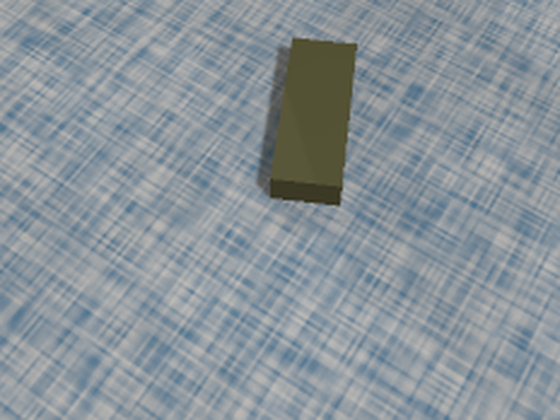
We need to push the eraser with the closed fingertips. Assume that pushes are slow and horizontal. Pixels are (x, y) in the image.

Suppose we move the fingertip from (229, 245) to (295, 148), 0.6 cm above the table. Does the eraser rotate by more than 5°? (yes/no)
no
